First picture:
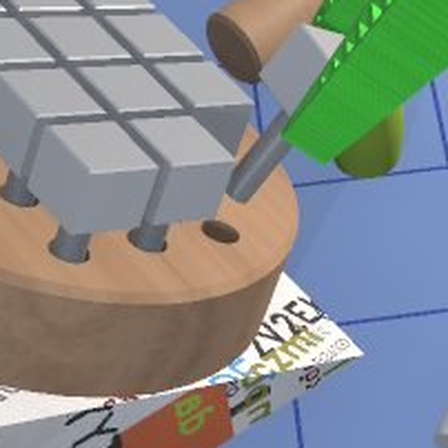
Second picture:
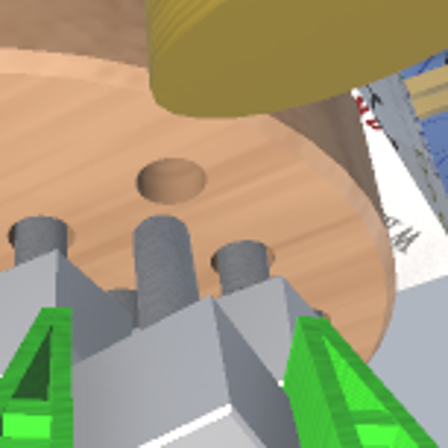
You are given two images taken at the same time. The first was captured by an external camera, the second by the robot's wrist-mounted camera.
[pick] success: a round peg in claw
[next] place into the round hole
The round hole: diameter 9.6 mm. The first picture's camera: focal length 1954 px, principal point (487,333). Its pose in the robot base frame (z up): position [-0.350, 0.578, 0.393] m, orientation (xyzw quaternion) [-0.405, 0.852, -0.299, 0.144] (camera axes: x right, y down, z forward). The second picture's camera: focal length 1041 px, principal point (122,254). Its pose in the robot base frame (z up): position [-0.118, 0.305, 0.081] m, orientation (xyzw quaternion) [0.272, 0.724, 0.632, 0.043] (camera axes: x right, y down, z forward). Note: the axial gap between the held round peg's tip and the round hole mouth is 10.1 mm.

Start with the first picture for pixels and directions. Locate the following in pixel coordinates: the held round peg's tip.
(234,192)
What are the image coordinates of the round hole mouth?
(220,231)
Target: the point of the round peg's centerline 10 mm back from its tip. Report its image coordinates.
(259,162)
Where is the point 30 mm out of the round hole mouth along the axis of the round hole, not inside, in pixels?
(259,125)
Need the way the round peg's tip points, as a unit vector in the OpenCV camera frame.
[-0.62, 0.68, 0.38]
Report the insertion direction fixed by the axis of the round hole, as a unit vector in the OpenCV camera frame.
[-0.37, 0.79, 0.50]
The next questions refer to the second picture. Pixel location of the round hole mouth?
(171,181)
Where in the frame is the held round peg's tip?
(161,238)
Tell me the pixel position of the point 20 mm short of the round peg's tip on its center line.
(173,339)
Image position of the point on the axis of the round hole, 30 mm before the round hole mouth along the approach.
(186,374)
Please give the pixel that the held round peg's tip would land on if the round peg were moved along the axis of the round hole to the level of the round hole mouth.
(157,179)
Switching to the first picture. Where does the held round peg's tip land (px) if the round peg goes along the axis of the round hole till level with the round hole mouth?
(221,227)
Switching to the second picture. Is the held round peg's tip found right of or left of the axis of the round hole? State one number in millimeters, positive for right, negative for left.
-1.9
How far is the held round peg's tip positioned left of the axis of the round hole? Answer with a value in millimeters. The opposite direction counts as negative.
1.9
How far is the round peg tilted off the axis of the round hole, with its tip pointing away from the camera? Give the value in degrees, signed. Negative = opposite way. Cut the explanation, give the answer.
17.1
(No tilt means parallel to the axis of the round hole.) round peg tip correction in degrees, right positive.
2.0
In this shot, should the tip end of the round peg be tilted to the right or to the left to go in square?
It should be tilted to the right.
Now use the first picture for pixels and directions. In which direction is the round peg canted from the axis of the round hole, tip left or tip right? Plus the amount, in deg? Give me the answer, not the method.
16.8° left
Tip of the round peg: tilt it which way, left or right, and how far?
16.8° to the right
